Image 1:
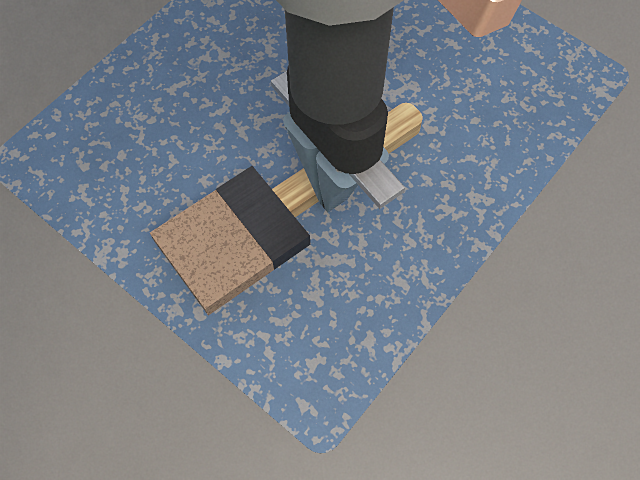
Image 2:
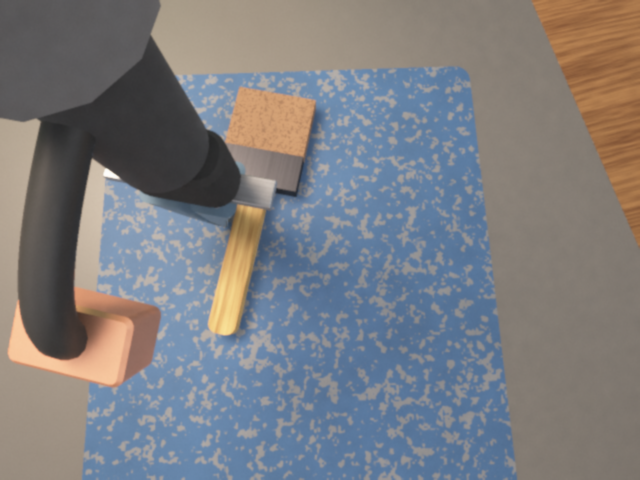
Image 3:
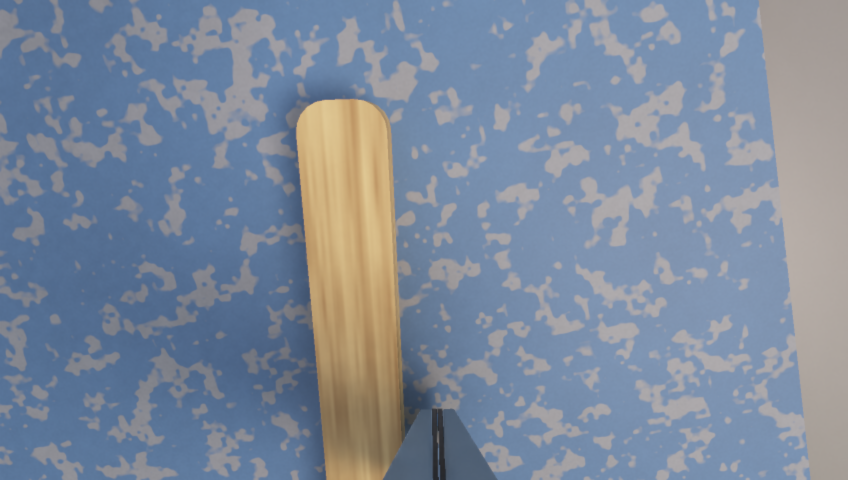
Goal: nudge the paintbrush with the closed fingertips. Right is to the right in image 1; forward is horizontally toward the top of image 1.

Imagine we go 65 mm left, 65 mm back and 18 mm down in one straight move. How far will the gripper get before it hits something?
About 18 mm
